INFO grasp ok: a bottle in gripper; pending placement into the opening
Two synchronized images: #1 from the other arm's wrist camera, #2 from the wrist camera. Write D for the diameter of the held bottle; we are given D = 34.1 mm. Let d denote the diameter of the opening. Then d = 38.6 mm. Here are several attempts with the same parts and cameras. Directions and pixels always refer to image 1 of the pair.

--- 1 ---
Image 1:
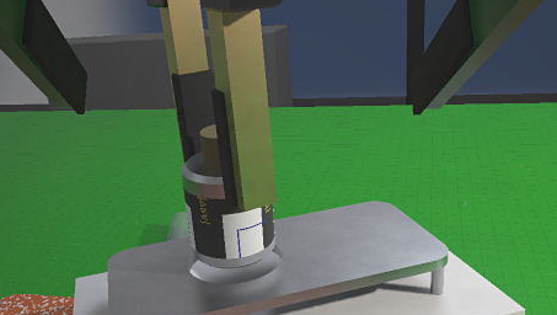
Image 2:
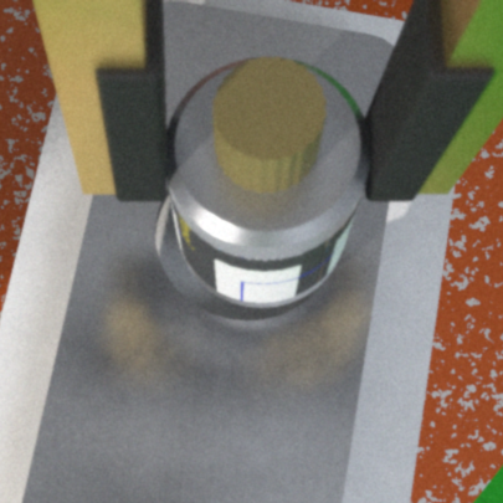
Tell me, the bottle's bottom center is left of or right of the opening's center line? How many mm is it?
0.0 mm
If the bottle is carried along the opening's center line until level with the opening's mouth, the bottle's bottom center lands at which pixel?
[234, 255]

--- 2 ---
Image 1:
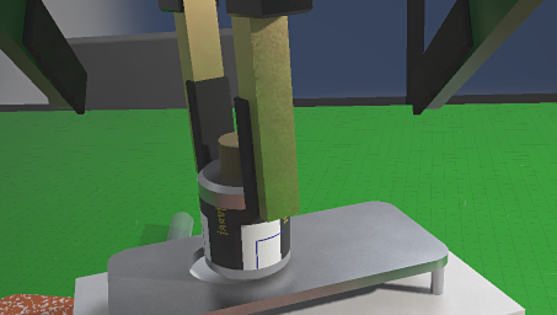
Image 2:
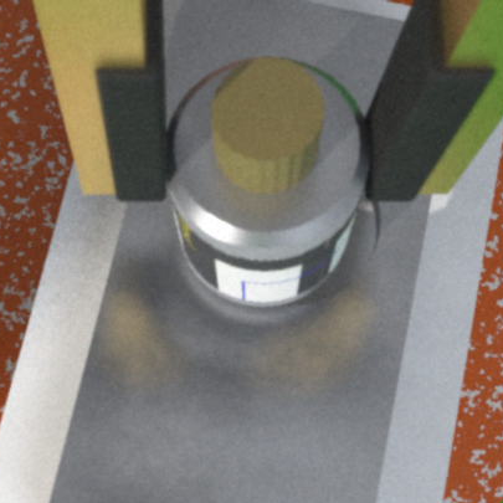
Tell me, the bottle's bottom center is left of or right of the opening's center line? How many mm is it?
5.1 mm right
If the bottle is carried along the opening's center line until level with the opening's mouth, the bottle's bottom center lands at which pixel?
[248, 261]

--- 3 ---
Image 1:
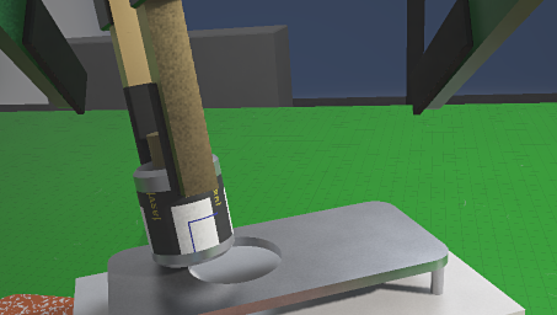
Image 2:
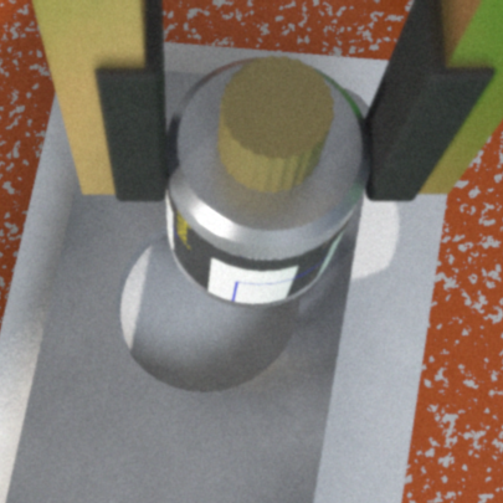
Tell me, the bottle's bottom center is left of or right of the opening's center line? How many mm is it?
15.9 mm left
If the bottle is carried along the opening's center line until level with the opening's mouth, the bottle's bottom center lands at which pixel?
[195, 258]
